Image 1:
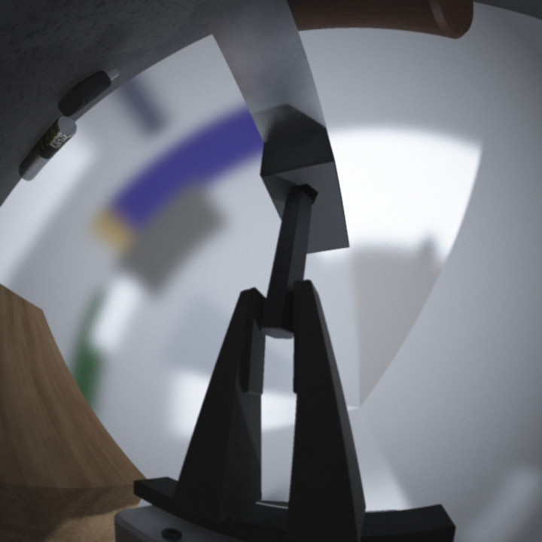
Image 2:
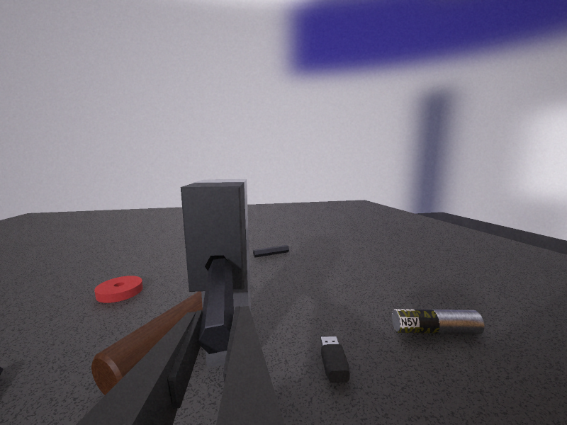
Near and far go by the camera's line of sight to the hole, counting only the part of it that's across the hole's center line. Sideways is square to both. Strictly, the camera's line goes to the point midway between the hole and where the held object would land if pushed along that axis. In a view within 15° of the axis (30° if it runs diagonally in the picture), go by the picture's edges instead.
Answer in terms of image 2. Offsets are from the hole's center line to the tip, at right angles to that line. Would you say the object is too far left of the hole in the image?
No
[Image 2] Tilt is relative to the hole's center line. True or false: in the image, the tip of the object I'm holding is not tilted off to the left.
False
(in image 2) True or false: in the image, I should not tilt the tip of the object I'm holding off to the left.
True
